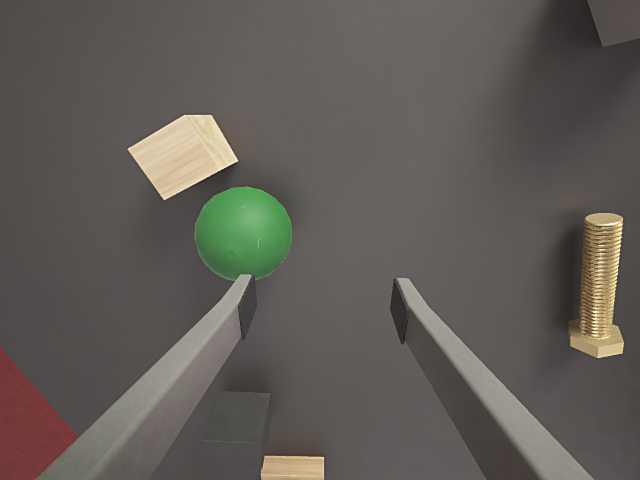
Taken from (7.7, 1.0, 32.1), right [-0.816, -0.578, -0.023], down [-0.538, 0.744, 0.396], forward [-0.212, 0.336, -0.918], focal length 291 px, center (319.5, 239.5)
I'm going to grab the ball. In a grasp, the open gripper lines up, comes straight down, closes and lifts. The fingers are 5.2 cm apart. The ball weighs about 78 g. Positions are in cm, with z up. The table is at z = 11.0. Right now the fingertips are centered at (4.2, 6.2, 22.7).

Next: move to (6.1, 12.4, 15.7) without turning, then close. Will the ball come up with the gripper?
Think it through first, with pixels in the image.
Open fingertips: (207, 280) and (285, 282)
Their height above the table: 4.7 cm
Way in: clear.
The fingers overlap it by 0.8 cm from their tips.
They meet a corner or a slope.
That's too steep for friction to hold.
Answer: No.
